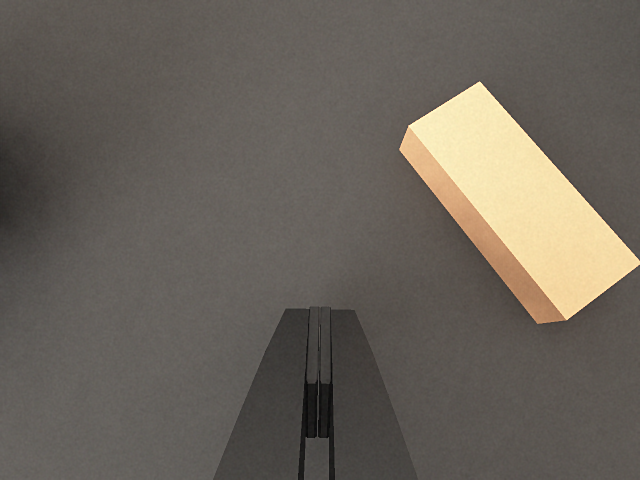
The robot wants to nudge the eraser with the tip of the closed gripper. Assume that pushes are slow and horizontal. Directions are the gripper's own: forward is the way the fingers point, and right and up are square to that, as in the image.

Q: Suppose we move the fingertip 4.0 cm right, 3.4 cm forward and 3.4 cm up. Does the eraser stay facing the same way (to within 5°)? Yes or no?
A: No
